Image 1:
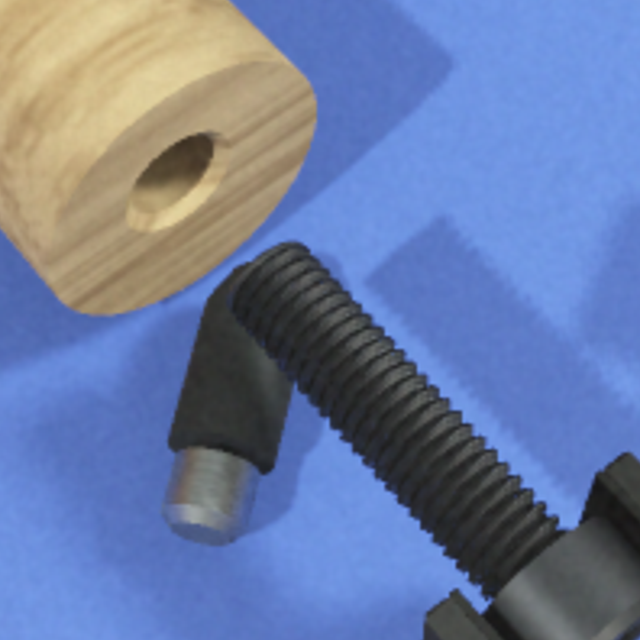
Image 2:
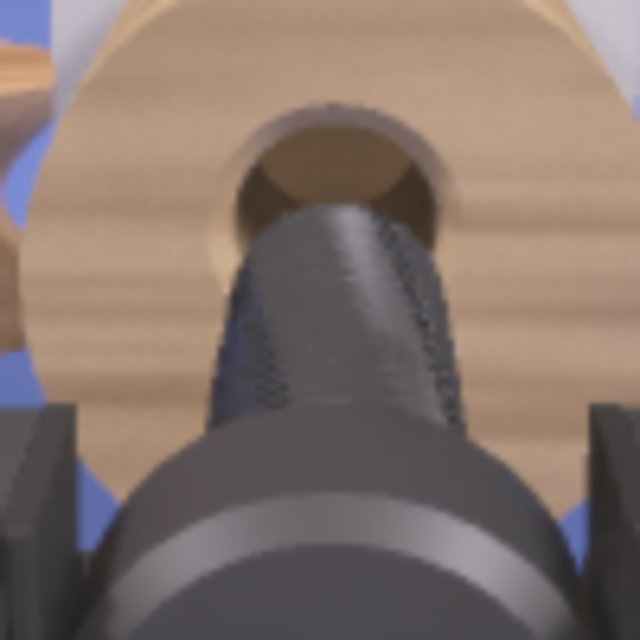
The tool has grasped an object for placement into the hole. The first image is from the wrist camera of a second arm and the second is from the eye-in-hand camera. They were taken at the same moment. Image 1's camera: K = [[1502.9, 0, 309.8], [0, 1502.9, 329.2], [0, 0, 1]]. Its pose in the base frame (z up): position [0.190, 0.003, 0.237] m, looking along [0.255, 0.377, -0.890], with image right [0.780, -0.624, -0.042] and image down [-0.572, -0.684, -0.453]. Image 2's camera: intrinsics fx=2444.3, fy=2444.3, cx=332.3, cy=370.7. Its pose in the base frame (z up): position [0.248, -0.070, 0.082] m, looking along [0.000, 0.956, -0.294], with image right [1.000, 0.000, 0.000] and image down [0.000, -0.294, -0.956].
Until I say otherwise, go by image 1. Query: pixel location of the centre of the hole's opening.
(178, 182)

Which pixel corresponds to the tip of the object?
(265, 276)

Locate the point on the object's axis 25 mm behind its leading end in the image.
(368, 389)

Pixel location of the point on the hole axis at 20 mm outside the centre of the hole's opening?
(255, 266)

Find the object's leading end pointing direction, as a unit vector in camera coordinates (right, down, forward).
[-0.62, -0.68, 0.38]

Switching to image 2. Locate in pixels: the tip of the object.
(336, 306)

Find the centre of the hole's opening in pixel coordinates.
(335, 230)

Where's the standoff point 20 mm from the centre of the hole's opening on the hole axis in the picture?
(335, 296)

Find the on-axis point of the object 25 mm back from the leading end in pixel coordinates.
(335, 412)

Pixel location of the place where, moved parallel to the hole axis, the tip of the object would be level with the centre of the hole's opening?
(335, 231)

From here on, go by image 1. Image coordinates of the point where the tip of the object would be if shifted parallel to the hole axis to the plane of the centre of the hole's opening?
(179, 182)

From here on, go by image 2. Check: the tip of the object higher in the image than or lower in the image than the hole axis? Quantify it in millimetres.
0 mm

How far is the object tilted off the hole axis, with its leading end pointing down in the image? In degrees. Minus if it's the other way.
0
